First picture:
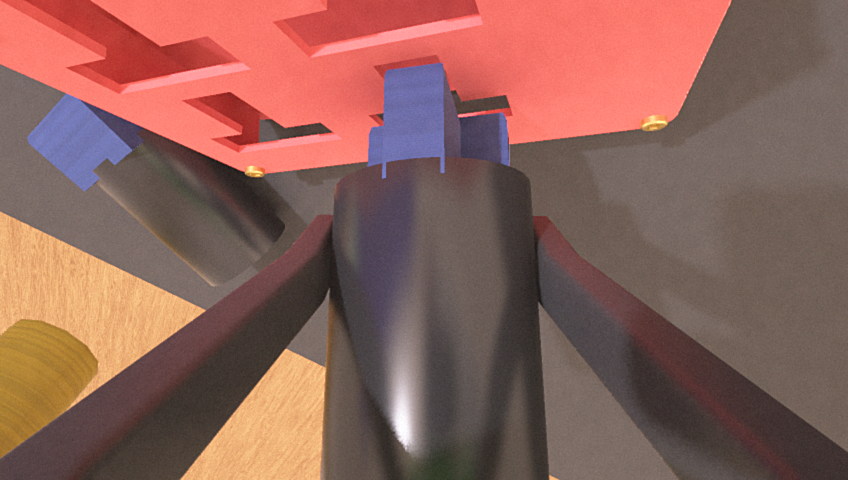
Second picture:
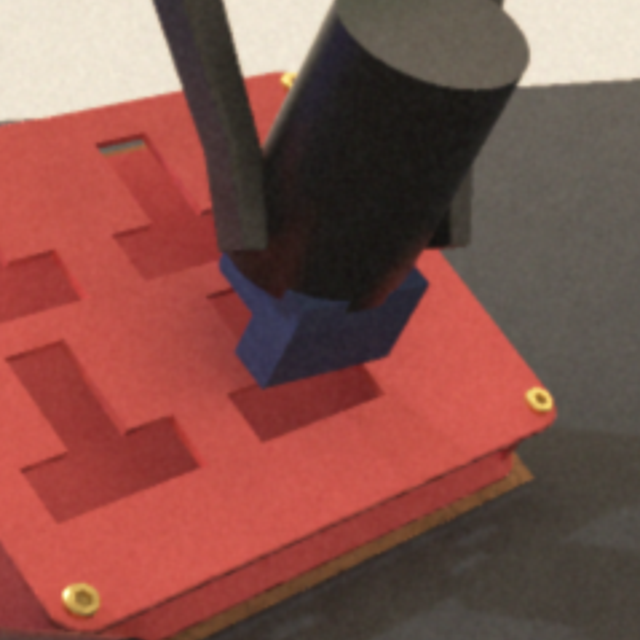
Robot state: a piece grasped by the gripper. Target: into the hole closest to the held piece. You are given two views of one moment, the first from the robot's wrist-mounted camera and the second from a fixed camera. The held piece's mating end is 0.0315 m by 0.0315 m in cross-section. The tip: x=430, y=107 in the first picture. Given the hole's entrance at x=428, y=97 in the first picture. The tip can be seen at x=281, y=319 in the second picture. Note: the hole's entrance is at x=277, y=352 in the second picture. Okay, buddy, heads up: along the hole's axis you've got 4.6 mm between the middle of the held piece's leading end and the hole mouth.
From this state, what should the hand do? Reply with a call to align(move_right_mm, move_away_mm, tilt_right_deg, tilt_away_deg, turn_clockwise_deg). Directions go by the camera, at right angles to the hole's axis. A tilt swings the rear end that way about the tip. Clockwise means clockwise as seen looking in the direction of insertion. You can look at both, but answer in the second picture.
align(3.1, -3.4, 5, -4, -5)
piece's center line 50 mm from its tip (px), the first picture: x=432, y=345
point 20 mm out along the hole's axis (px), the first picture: x=430, y=183
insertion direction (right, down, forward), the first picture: [-0.02, -0.99, 0.17]
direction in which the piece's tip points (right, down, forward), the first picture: [0.00, -0.96, 0.27]
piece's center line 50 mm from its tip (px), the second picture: x=380, y=131
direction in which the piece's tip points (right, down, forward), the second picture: [-0.47, 0.69, 0.55]
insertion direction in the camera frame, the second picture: [-0.53, 0.60, 0.60]
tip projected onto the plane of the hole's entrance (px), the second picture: x=271, y=333
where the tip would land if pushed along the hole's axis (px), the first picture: x=430, y=87
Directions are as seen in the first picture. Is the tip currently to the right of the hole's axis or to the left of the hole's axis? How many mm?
right, 0.3 mm
